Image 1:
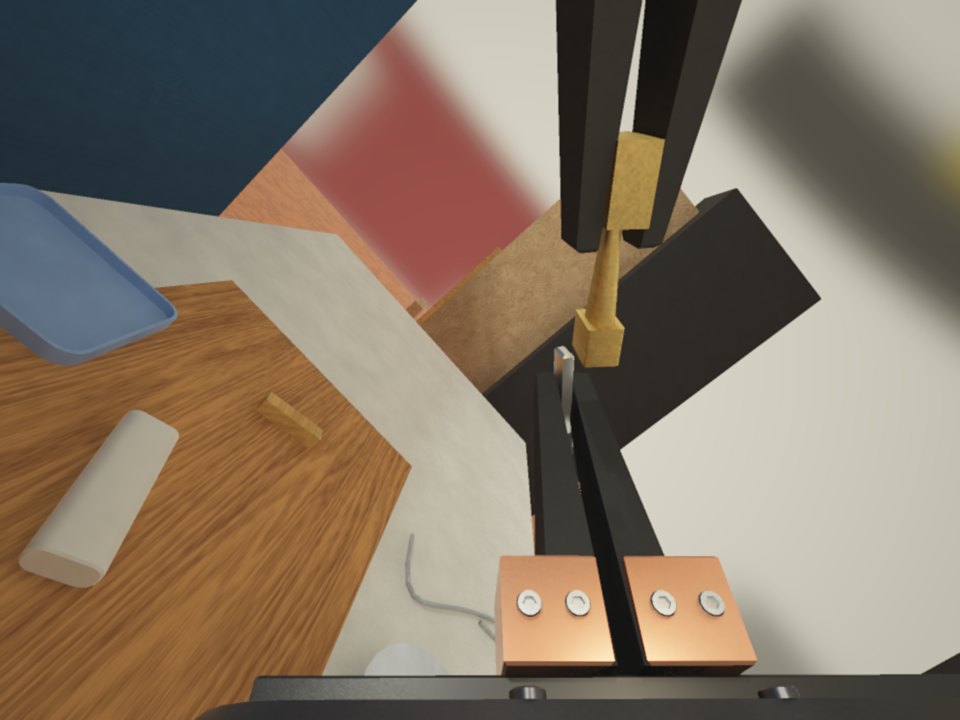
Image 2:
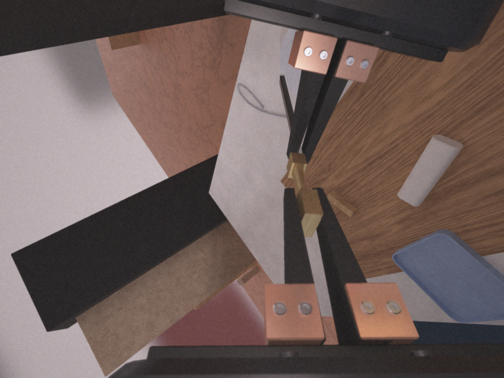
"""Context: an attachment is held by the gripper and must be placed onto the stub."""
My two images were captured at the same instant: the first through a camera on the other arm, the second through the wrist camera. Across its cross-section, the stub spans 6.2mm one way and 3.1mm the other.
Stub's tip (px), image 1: (564, 350)
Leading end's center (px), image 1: (594, 355)
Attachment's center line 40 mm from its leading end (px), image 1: (617, 186)
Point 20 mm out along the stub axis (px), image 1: (566, 275)
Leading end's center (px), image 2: (295, 160)
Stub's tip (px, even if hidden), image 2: (302, 166)
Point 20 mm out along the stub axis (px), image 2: (307, 191)
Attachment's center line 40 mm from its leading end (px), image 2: (305, 210)
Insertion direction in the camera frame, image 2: [-0.03, -0.76, 0.64]
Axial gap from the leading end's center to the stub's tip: 0.7 mm
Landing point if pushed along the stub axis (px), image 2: (295, 159)
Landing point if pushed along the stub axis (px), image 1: (594, 357)
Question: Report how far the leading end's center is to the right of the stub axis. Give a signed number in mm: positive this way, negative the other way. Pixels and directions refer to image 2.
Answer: -3.4
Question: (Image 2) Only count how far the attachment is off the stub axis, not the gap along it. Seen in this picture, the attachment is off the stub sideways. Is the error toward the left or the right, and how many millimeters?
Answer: Toward the left, 3.4 mm
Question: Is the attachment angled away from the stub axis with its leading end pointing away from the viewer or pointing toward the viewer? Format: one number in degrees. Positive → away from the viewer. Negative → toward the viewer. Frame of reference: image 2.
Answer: 5
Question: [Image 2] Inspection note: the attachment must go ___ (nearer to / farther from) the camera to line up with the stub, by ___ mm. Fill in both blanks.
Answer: Farther from, 7.6 mm
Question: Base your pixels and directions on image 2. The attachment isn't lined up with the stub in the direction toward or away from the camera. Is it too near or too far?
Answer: Too near
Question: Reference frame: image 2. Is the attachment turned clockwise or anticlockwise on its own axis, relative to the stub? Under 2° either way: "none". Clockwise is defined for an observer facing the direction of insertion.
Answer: Clockwise
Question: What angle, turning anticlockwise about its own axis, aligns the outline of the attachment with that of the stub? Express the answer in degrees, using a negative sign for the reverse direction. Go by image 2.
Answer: 8
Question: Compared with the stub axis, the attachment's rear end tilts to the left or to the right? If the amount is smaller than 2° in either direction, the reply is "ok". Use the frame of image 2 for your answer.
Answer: ok
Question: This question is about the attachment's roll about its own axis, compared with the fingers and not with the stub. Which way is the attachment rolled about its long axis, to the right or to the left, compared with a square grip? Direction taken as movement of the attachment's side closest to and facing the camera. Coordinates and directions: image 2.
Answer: Right
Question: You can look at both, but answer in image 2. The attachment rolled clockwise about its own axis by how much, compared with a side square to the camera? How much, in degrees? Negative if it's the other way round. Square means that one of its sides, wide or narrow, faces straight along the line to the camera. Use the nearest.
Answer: 23
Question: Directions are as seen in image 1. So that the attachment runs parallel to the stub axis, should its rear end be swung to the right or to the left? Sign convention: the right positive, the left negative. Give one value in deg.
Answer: -3
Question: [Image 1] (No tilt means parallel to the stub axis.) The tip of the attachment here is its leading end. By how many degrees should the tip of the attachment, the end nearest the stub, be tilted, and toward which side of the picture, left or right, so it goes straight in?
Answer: 3° to the right
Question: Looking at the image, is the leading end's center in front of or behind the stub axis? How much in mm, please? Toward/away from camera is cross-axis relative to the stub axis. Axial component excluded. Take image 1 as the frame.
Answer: In front, 3.6 mm
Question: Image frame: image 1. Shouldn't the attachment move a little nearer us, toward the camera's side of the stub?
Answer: No
